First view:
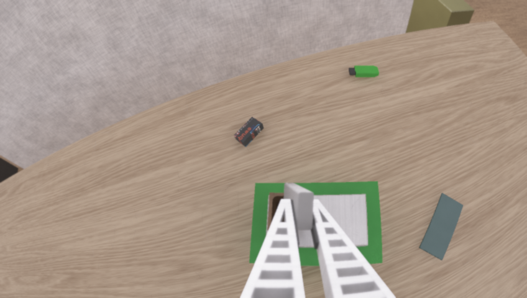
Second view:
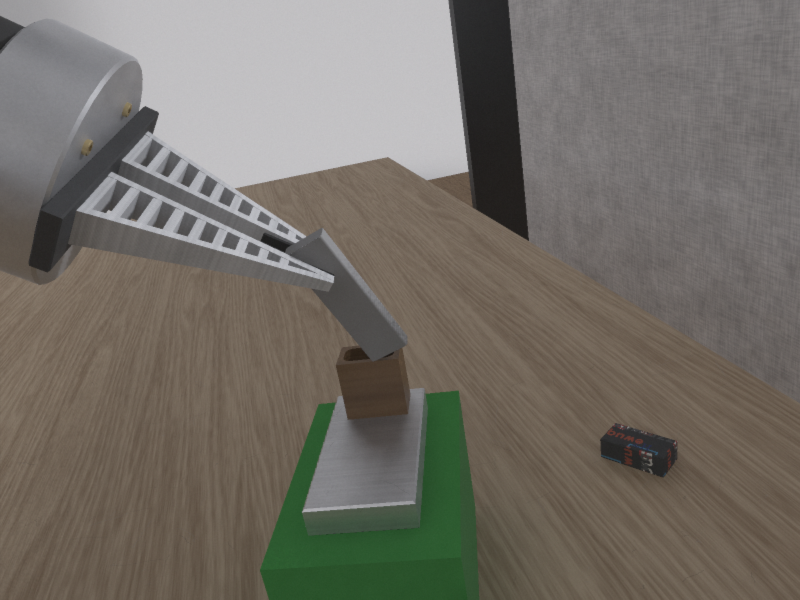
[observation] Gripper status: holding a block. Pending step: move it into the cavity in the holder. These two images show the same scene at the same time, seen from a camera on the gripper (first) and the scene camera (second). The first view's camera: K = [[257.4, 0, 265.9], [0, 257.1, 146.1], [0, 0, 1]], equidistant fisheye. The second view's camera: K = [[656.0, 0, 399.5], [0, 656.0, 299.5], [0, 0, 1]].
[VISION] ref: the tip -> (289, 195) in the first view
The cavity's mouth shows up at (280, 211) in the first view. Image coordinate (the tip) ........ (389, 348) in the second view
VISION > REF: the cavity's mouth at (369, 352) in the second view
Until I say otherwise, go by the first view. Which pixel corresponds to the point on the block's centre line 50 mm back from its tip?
(302, 208)

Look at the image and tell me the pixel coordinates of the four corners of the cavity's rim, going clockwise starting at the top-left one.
(272, 195), (289, 196), (288, 227), (270, 226)

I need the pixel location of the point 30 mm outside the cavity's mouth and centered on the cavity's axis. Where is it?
(274, 199)

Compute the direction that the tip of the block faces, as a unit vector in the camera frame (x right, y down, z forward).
[-0.04, 0.07, 1.00]

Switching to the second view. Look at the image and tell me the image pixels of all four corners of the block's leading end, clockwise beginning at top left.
(372, 351), (407, 334), (407, 345), (372, 362)

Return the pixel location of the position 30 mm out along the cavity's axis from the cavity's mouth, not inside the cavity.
(355, 284)

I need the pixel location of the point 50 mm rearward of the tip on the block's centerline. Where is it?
(313, 255)

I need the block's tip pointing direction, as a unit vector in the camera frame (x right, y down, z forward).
[0.53, 0.70, 0.48]

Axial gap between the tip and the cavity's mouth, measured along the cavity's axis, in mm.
4 mm

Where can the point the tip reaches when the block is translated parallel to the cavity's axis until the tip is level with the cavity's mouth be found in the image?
(391, 356)

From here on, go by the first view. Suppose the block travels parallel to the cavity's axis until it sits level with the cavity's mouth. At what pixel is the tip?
(289, 197)

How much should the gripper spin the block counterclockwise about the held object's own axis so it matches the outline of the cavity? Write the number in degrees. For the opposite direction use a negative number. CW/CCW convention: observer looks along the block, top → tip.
0

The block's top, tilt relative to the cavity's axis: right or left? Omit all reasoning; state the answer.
Right

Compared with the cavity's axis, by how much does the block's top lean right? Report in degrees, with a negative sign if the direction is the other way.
3

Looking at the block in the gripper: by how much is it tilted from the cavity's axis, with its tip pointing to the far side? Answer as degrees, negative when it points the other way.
26

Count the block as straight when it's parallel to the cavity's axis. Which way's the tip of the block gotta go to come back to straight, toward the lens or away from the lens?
Toward

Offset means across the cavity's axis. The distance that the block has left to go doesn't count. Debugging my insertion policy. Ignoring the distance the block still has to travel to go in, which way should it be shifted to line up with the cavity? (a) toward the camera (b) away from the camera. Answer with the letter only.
a
